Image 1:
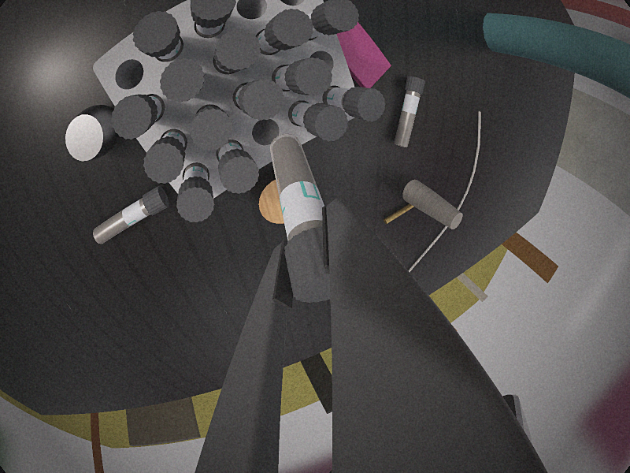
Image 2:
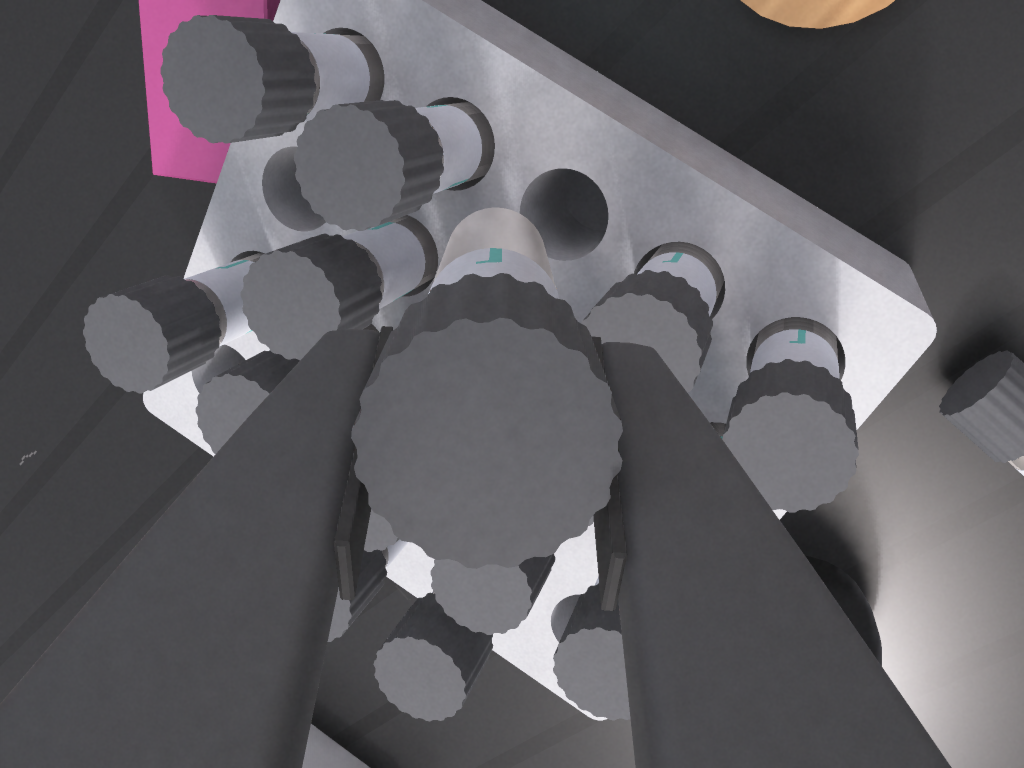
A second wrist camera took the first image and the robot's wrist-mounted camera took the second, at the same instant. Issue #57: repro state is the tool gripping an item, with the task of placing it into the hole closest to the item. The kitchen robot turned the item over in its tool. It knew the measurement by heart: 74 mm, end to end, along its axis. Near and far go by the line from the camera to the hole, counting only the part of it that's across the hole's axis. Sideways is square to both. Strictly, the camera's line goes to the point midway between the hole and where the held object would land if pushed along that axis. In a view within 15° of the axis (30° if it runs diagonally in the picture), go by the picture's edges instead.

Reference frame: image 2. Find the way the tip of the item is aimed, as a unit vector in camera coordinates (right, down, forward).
[-0.01, -0.32, 0.95]

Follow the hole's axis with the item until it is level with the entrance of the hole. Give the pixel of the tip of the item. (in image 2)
[563, 215]

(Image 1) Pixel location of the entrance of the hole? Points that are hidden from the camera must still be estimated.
[265, 132]

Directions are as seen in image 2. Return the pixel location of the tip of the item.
[495, 256]

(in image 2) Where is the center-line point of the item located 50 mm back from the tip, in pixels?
[491, 351]

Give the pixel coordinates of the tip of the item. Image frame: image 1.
[285, 146]

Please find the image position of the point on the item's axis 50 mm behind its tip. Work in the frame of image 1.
[307, 225]

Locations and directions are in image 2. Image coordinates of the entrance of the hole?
[563, 215]

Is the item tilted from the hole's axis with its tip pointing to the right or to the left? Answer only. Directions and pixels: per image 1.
right

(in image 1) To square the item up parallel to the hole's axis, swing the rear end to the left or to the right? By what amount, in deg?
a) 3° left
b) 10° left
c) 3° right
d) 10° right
d

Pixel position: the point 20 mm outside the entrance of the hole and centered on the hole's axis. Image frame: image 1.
[274, 138]

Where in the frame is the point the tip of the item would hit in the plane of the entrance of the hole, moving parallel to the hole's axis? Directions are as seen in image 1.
[265, 132]

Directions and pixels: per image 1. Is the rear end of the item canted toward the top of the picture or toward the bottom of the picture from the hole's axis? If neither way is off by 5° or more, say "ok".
down

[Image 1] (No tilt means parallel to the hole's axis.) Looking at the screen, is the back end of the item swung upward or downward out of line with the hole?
downward

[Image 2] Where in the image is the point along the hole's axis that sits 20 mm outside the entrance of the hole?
[532, 234]

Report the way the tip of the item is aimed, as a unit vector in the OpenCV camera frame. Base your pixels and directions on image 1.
[-0.23, -0.78, 0.58]

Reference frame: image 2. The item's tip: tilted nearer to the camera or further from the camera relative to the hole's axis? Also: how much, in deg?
further, 17°

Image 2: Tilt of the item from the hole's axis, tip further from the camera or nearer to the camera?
further
